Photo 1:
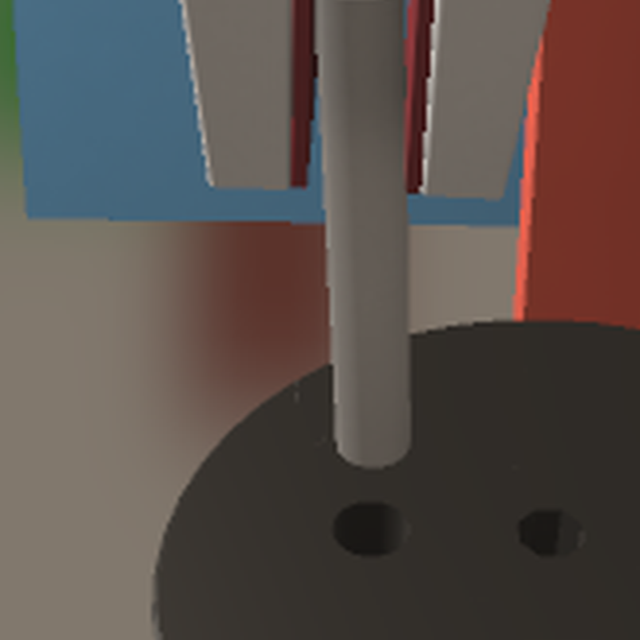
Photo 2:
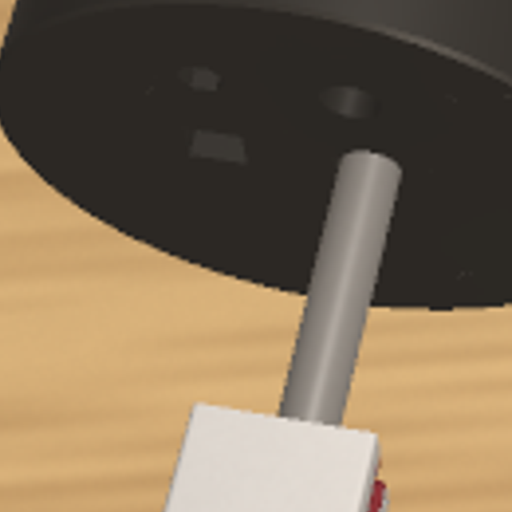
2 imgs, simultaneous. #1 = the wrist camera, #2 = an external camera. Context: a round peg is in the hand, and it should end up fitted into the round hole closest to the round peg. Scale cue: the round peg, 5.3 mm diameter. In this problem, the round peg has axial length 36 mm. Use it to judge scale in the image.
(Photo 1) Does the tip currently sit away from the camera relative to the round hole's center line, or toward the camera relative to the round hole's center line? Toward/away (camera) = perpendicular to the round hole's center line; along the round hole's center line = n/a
away
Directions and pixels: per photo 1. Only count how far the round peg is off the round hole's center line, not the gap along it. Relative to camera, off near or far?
Far
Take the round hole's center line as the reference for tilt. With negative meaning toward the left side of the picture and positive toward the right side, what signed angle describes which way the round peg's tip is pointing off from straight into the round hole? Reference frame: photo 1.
+2°
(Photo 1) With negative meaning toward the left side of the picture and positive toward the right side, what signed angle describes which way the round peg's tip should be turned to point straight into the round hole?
-2°
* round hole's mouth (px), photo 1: (370, 528)
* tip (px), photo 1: (373, 442)
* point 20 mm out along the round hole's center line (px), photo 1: (375, 310)
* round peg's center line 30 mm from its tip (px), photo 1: (362, 72)
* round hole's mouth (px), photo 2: (350, 102)
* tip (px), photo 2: (371, 167)
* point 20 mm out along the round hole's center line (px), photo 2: (298, 314)
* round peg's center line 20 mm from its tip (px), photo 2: (318, 381)
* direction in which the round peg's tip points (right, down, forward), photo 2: [0.16, -0.79, 0.60]
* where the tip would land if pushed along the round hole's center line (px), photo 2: (385, 108)
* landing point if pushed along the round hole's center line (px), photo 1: (372, 499)
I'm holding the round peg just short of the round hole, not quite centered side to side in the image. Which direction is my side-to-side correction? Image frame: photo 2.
Leftward.
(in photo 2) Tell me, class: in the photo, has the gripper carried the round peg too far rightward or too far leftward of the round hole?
It has carried it too far rightward.
